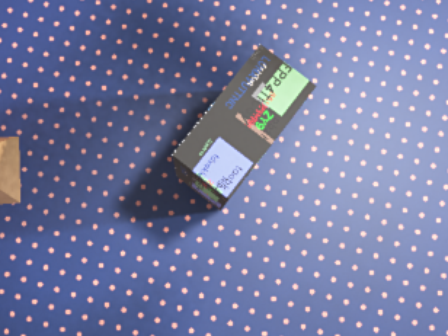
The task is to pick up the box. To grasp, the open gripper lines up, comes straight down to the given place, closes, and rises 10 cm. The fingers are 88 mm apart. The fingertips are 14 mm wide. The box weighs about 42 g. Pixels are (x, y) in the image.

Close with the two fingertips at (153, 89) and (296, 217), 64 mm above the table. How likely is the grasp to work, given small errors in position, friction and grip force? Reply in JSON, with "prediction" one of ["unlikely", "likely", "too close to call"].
{"prediction": "likely"}
